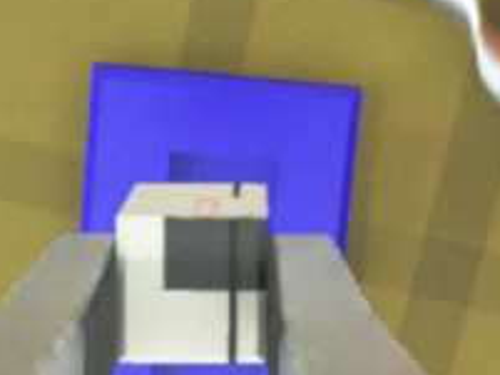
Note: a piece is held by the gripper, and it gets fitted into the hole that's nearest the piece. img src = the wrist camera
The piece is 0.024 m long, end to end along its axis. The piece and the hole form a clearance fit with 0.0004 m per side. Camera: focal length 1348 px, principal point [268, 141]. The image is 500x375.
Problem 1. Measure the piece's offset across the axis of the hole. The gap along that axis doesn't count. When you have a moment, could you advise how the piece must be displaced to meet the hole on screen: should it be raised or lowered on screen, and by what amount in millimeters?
Lowered, 3.7 mm

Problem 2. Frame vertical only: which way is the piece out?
Toward the top

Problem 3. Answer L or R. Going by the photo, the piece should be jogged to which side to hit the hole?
R

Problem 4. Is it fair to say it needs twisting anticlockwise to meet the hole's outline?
No

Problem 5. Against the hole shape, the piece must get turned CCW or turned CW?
CW

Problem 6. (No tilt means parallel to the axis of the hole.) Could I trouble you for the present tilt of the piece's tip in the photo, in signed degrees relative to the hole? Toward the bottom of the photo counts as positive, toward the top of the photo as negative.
+3°

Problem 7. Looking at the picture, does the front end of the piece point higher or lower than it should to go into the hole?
lower
